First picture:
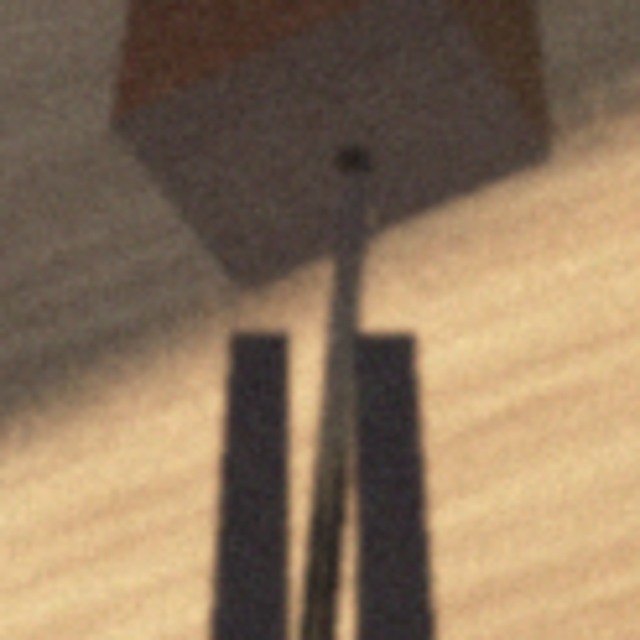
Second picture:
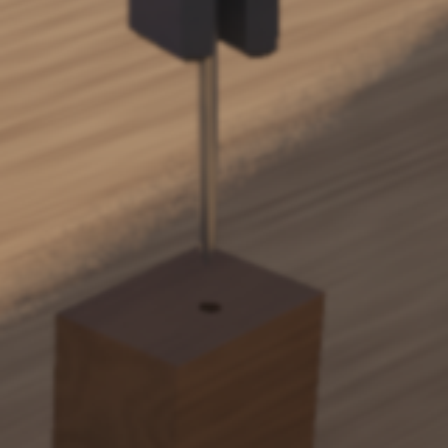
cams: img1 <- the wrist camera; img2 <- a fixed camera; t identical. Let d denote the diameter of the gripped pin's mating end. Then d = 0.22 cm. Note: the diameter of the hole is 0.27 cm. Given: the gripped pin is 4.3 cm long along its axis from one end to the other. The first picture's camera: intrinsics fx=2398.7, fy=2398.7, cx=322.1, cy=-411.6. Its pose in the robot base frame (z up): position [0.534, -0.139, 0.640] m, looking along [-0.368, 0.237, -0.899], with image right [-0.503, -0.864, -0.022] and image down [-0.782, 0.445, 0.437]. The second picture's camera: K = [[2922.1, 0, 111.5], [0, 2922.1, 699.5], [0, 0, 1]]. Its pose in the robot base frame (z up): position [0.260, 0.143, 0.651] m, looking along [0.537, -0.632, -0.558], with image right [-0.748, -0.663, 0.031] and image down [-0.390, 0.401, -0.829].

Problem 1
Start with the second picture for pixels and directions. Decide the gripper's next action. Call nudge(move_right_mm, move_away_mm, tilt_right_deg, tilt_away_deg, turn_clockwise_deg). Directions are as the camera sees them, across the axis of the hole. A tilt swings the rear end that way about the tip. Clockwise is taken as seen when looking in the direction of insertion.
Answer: nudge(0.6, -2.5, 3, 1, 0)
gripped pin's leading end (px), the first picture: (358, 166)
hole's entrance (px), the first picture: (354, 160)
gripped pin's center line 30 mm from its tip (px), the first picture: (328, 514)
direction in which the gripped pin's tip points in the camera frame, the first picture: [0.07, -0.44, 0.90]
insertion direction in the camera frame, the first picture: [0.02, -0.44, 0.90]
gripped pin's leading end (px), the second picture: (206, 265)
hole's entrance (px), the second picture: (210, 307)
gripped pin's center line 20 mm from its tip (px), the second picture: (207, 94)
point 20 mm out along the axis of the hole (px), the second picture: (219, 136)
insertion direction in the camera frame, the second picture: [-0.03, 0.83, 0.56]
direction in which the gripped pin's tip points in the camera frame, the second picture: [0.02, 0.82, 0.57]
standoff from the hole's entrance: 3.8 mm
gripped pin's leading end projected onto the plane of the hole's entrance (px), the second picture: (205, 296)
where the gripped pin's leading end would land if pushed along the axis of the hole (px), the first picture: (359, 130)
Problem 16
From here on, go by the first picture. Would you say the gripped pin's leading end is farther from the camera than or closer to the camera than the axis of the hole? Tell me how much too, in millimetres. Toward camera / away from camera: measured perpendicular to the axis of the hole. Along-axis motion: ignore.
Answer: closer, 2.6 mm
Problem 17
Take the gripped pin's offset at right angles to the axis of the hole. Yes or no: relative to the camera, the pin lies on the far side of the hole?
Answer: No
